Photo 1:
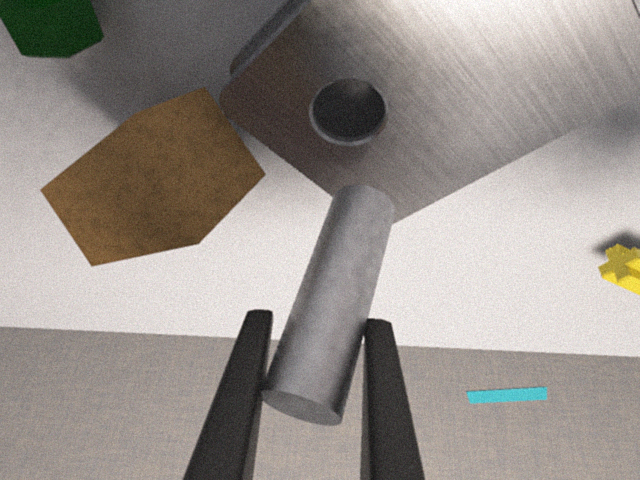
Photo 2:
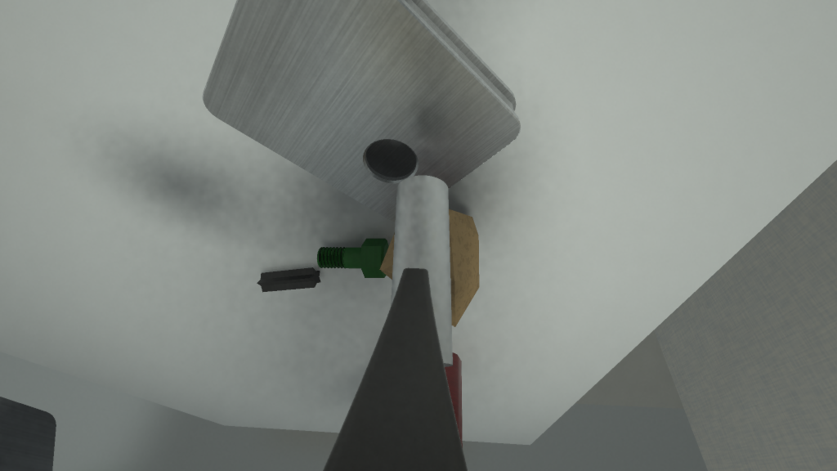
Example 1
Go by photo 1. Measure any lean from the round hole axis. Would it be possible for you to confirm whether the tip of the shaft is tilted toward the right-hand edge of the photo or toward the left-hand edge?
It is tilted toward the right-hand edge.
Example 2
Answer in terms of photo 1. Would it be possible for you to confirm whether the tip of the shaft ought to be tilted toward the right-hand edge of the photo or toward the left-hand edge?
It ought to be tilted toward the left-hand edge.
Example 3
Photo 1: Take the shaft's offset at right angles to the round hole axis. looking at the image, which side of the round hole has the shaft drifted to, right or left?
right
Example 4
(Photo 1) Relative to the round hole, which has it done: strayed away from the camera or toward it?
away
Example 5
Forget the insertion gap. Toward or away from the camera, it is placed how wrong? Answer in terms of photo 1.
Too far away from the camera
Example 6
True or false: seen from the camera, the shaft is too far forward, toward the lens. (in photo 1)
False
